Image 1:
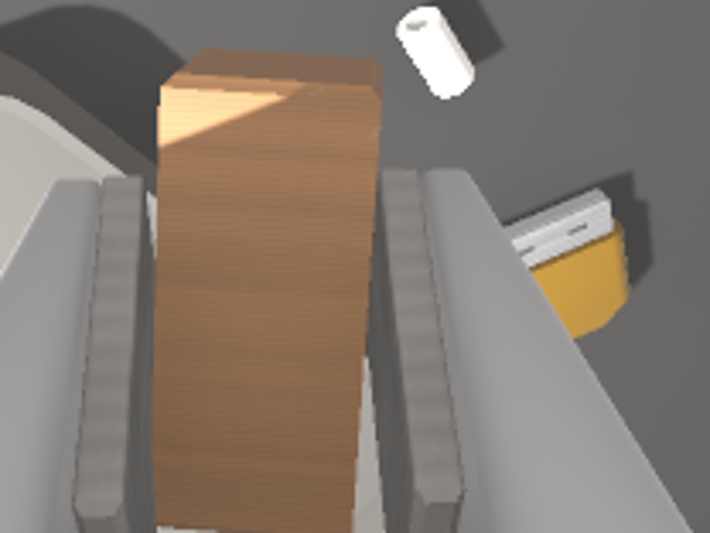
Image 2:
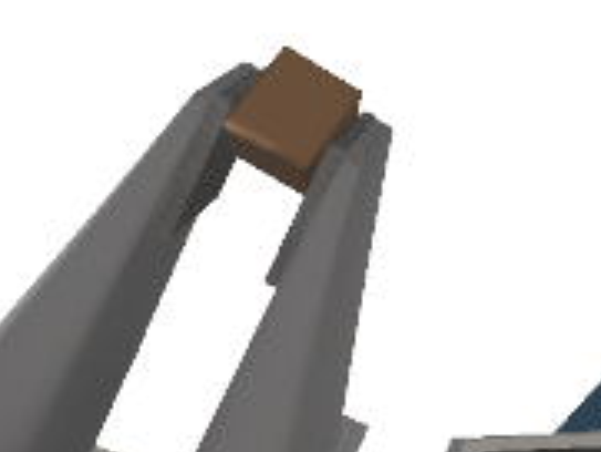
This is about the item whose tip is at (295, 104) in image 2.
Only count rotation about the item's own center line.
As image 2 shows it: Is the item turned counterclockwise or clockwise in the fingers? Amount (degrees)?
6° clockwise
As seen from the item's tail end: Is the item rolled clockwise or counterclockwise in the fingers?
Counterclockwise
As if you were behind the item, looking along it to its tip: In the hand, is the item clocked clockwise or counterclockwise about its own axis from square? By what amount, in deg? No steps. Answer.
6° counterclockwise
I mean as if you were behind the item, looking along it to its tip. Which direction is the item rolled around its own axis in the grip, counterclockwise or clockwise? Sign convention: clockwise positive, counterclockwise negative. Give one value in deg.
-6
